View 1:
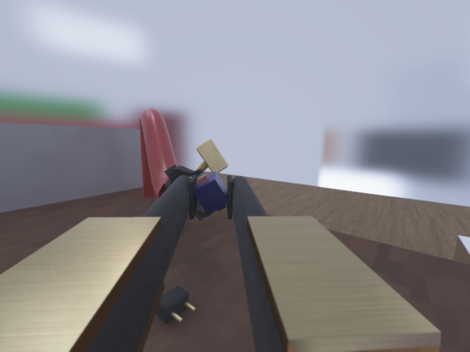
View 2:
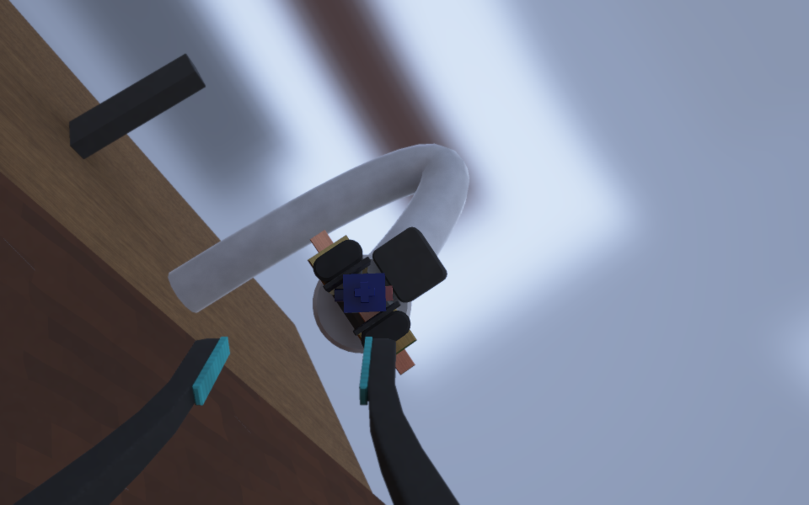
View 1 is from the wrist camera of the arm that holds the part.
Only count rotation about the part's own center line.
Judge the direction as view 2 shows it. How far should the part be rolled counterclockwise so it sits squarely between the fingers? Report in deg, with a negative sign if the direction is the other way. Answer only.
+32
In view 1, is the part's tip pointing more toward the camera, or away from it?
away
